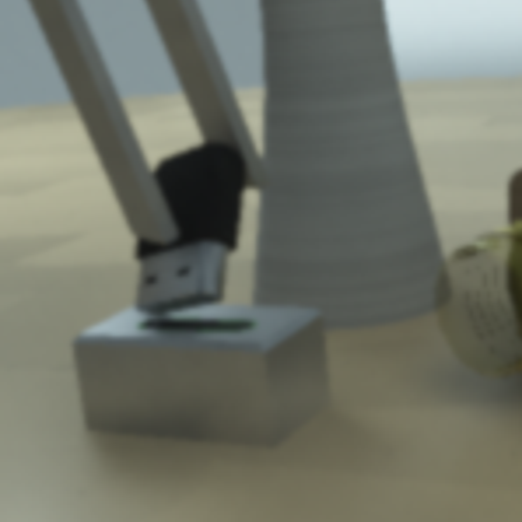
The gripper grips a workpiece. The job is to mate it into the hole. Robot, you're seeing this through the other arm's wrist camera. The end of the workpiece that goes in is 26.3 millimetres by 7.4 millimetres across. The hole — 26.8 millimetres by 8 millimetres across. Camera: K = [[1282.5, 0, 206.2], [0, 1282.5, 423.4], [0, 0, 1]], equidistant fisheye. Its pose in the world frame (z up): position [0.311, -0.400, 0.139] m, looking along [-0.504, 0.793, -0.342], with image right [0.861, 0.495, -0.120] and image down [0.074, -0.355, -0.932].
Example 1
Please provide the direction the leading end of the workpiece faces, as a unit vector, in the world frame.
[0.06, -0.55, -0.83]
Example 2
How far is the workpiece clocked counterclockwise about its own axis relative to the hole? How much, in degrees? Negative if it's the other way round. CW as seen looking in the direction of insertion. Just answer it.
-21
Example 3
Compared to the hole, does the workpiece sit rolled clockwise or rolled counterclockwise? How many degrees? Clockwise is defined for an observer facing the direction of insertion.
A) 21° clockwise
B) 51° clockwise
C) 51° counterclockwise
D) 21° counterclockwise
A
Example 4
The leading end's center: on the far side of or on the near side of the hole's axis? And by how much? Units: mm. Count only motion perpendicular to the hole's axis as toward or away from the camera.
Unclear from this view: probably between 3.0 mm to the near side and 9.0 mm to the far side. A closer look or another angle would help.
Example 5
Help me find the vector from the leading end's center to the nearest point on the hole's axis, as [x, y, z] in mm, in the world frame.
[3.9, 0.2, 0.0]
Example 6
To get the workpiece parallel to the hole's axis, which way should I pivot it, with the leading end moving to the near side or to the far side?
far side
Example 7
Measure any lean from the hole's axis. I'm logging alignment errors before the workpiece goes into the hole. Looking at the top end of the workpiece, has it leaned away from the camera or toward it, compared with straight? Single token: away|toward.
away
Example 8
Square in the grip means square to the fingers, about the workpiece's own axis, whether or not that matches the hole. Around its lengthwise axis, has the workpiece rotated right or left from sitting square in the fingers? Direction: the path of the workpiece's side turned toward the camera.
right
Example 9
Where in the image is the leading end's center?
[177, 304]
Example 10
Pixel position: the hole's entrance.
[196, 324]
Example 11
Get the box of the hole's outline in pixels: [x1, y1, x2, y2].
[141, 318, 253, 332]
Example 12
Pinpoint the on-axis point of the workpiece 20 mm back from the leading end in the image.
[189, 217]
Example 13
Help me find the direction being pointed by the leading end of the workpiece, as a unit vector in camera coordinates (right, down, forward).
[-0.12, 0.97, -0.19]
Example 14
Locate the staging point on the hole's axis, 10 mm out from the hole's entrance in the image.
[190, 279]
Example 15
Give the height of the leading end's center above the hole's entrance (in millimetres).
4.4
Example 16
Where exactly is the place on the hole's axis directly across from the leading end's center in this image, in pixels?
[193, 304]
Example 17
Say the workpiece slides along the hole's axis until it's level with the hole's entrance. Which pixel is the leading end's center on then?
[180, 324]
